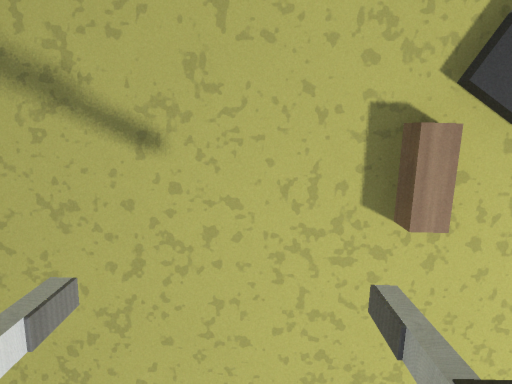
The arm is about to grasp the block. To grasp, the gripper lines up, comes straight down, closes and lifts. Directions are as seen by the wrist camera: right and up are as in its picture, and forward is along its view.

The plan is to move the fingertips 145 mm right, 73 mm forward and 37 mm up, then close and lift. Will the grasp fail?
No.

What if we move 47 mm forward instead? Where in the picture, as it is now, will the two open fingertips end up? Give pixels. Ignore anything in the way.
(129, 262) and (336, 267)

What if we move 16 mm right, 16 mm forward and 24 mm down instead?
(140, 338) and (395, 344)
